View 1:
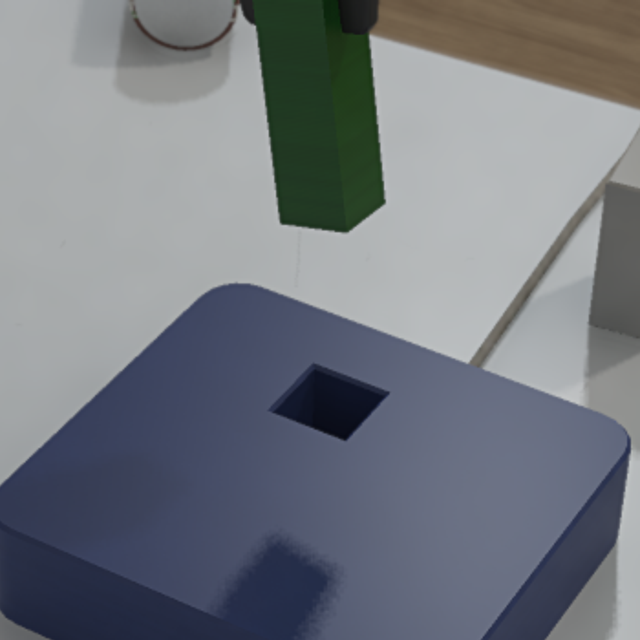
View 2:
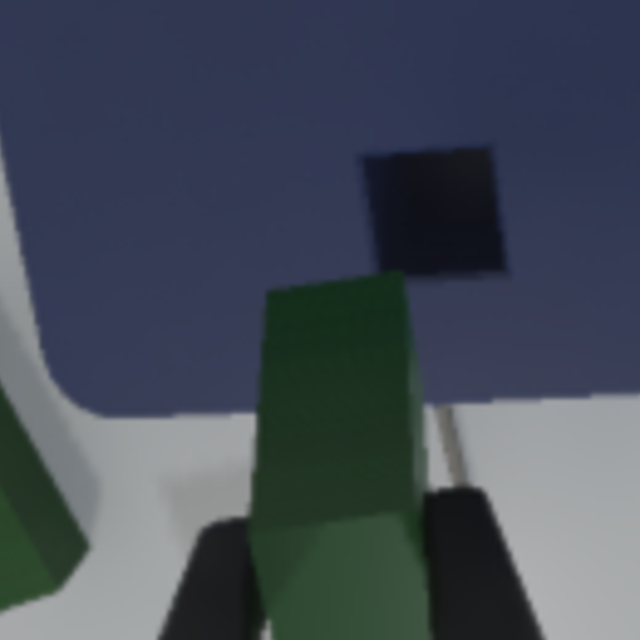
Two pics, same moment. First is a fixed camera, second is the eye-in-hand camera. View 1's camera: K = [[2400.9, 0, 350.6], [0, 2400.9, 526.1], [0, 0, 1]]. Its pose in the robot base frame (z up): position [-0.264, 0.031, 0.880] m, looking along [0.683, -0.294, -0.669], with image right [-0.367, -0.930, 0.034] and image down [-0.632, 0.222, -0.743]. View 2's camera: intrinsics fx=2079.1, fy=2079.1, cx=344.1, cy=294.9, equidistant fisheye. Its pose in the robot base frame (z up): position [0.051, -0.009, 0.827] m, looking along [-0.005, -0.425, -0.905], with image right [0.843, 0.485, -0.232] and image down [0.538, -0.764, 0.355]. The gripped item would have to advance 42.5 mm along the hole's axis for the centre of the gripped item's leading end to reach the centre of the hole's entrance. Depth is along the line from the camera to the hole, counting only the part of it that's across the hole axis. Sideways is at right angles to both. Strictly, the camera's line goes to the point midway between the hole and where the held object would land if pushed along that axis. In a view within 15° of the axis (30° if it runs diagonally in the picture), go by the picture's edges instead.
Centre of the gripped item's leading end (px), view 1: [332, 213]
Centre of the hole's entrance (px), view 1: [329, 401]
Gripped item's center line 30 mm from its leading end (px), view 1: [314, 45]
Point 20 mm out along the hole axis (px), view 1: [332, 314]
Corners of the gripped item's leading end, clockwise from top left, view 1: [279, 224], [319, 194], [385, 203], [347, 233]
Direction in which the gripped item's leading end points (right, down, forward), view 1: [0.10, 0.86, 0.50]
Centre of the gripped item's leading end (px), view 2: [345, 340]
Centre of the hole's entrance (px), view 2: [432, 215]
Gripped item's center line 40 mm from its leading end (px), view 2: [345, 567]
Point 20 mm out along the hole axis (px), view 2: [397, 274]
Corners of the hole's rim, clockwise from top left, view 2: [360, 157], [488, 147], [505, 272], [379, 280]
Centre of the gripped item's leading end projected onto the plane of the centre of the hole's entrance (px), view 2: [430, 204]
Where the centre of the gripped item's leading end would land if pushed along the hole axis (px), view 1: [326, 405]
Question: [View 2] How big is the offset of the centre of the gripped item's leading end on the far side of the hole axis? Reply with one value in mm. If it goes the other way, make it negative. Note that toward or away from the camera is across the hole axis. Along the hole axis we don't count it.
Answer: -1.0
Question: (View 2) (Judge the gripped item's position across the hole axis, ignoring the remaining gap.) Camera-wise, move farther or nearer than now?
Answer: Farther
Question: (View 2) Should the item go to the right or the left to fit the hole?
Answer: It should go to the right.
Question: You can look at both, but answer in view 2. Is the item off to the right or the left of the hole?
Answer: It's off to the left.
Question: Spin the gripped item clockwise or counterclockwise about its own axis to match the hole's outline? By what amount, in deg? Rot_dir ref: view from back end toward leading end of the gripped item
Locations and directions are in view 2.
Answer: 0°
